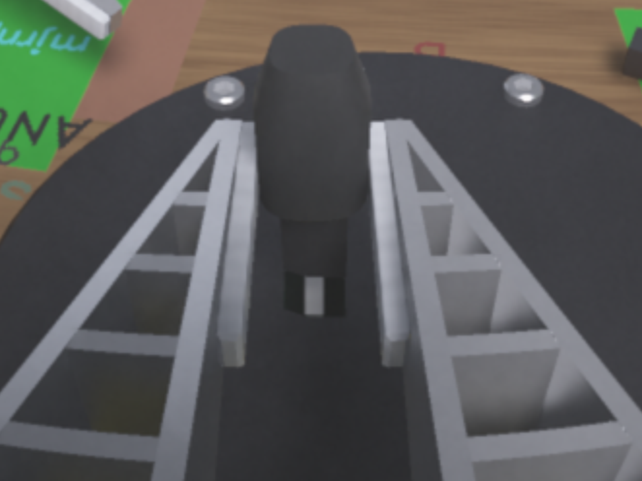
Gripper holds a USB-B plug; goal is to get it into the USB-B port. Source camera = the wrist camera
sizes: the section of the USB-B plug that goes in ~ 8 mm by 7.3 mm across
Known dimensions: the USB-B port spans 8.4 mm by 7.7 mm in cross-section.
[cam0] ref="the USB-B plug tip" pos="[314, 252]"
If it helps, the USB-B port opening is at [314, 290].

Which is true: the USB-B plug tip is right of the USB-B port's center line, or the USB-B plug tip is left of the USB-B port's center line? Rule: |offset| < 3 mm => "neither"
neither
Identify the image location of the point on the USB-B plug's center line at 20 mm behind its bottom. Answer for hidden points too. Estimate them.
[312, 131]
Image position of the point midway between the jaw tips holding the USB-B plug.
[313, 136]
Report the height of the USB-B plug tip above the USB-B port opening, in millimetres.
8.0
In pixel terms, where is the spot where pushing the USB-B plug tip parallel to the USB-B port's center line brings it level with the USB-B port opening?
[314, 291]
